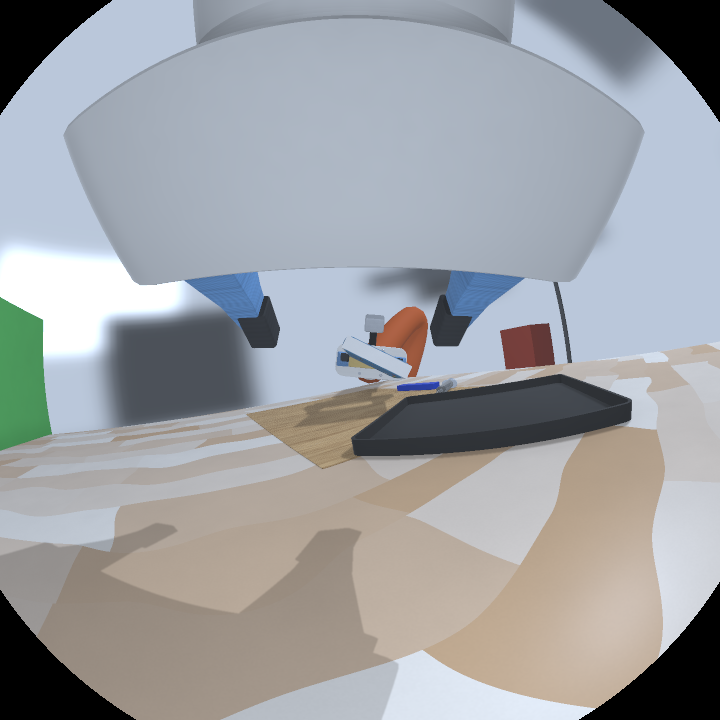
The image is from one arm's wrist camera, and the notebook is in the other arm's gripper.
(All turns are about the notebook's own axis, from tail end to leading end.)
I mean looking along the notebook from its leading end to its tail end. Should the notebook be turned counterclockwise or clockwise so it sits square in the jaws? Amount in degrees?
20.7° counterclockwise

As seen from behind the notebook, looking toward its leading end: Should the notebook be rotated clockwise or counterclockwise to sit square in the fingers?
clockwise

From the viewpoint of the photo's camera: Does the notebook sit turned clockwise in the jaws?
yes

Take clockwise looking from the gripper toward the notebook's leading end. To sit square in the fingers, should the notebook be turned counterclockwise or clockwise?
clockwise
